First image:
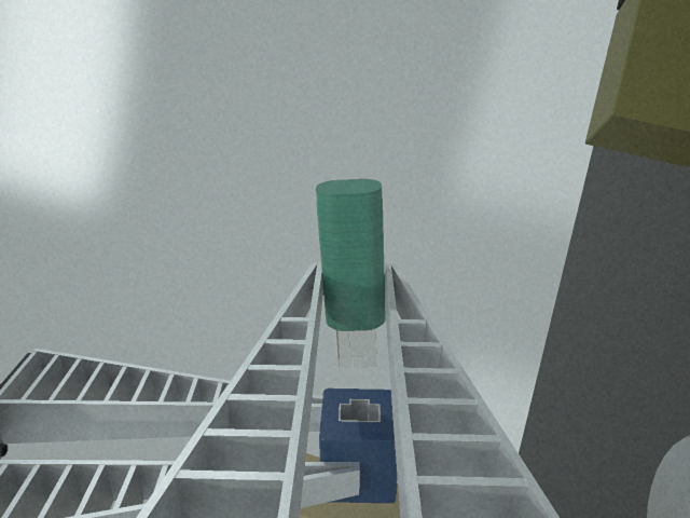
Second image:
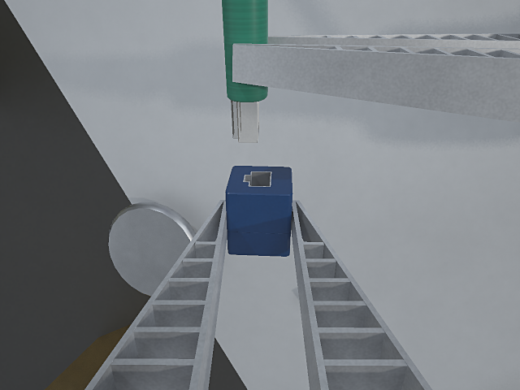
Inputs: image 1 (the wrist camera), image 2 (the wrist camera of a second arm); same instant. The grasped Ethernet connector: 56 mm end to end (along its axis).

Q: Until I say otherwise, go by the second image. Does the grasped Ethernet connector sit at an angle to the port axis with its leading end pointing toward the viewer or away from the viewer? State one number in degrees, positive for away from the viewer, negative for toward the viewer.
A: 3
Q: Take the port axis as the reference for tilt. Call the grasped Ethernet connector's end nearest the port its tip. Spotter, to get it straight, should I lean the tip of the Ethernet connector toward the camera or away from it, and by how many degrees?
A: Toward the camera, 3°
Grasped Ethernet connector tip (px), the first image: [358, 361]
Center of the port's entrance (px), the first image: [359, 412]
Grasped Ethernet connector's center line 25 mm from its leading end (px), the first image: [354, 289]
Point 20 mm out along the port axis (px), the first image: [361, 360]
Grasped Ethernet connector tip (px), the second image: [249, 136]
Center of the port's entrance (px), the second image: [260, 178]
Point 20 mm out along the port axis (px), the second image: [260, 127]
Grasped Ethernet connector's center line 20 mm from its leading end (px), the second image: [247, 79]
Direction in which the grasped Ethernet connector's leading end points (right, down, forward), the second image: [0.01, 0.85, 0.52]
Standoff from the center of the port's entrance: 17 mm
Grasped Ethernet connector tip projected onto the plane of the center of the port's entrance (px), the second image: [249, 179]
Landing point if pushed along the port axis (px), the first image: [357, 403]
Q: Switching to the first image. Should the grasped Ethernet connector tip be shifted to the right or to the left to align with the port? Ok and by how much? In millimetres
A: 1 mm right
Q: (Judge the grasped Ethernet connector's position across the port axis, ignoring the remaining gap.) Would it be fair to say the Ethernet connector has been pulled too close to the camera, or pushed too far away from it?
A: pushed
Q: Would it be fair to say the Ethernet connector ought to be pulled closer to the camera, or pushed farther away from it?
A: pulled
